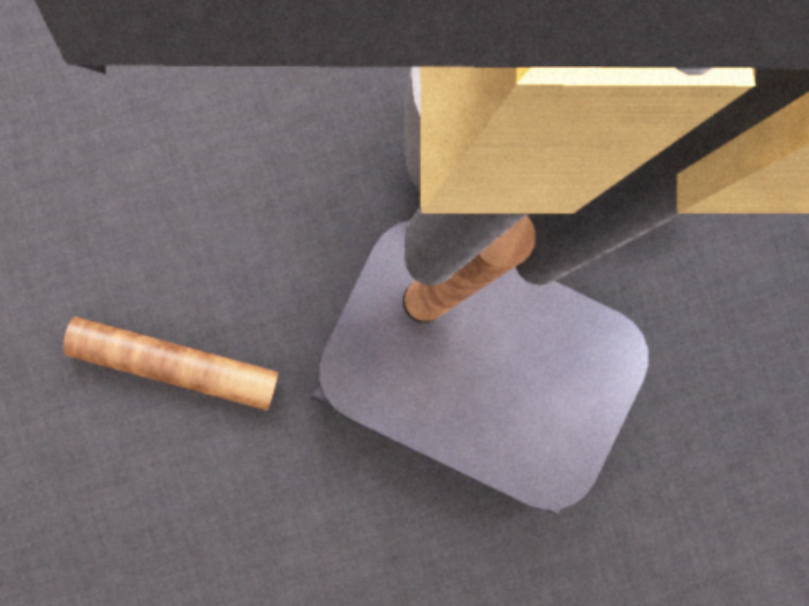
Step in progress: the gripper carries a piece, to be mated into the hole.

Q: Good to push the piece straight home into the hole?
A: Yes. It's lined up and straight, so guide it straight in.
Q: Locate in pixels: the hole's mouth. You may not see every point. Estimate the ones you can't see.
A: [424, 301]
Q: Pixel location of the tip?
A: [426, 299]
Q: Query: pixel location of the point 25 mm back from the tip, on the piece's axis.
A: [447, 282]
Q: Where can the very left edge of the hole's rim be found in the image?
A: [402, 301]
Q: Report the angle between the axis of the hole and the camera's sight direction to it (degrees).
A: 17
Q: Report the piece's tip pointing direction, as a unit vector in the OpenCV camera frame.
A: [-0.02, 0.00, 1.00]
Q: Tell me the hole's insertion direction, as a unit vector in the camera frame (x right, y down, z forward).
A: [-0.02, 0.00, 1.00]
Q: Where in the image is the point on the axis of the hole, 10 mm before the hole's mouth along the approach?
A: [431, 295]
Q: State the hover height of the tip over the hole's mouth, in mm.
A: 3
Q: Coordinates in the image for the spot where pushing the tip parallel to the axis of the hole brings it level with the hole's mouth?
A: [424, 301]
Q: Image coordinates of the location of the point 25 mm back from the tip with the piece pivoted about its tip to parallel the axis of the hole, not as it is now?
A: [447, 282]
